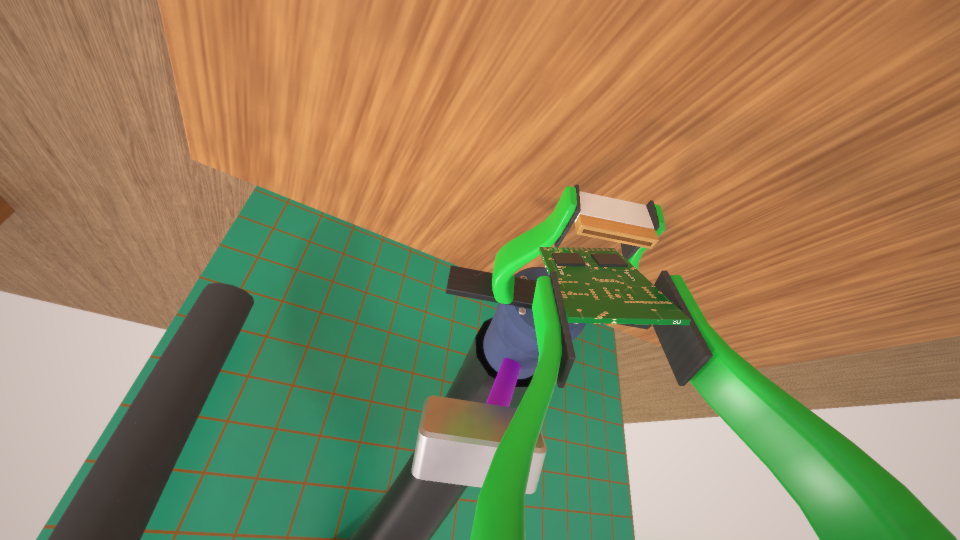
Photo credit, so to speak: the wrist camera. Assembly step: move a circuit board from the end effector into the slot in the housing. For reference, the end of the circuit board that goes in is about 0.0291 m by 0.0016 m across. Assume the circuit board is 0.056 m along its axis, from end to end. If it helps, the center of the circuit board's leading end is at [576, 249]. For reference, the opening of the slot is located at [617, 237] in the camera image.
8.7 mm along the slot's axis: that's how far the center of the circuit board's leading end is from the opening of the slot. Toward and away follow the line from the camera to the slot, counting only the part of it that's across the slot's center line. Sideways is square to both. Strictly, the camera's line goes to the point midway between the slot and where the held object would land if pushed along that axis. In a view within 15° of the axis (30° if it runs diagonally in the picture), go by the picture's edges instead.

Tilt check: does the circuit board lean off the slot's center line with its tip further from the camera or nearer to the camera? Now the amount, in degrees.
25 degrees further
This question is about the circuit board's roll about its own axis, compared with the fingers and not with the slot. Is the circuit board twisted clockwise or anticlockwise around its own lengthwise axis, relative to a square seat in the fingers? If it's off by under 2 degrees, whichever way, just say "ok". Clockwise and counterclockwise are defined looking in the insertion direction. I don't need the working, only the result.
ok
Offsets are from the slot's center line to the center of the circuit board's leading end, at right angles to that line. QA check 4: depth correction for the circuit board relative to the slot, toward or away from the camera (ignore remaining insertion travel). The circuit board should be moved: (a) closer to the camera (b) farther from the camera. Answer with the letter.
b
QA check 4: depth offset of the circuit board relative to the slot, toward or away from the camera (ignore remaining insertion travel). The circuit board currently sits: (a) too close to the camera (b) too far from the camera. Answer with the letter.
a
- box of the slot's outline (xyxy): [581, 229, 653, 246]
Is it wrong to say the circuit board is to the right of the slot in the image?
Yes
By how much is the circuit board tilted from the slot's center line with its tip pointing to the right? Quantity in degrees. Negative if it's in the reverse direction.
-12
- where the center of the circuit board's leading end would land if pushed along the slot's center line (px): [574, 234]
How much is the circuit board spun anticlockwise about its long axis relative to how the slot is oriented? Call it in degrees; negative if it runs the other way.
12
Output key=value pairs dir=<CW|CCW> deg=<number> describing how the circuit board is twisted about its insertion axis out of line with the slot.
dir=CCW deg=12
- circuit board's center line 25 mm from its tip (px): [594, 273]
